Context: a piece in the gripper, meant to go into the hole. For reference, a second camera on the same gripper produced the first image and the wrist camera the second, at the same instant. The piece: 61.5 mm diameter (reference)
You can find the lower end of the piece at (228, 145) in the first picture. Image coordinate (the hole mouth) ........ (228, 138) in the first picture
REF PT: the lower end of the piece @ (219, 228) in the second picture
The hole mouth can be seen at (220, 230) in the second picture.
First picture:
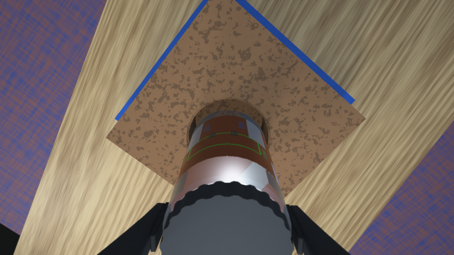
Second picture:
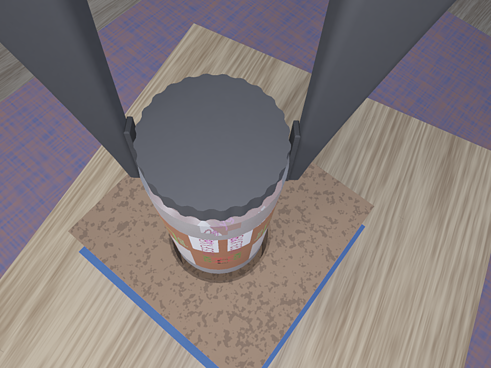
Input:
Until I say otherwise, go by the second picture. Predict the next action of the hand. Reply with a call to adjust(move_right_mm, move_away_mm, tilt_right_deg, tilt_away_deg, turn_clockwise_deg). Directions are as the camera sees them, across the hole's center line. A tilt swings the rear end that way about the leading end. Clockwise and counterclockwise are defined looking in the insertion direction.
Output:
adjust(0.5, 1.5, 0, 0, 0)
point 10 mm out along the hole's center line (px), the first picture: (228, 142)
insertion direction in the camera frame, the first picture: [0.01, -0.32, 0.95]
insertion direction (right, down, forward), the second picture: [-0.05, 0.38, 0.92]
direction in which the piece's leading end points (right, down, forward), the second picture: [-0.06, 0.38, 0.92]
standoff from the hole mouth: 11.3 mm
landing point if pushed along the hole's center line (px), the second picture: (219, 232)
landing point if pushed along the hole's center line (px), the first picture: (228, 140)
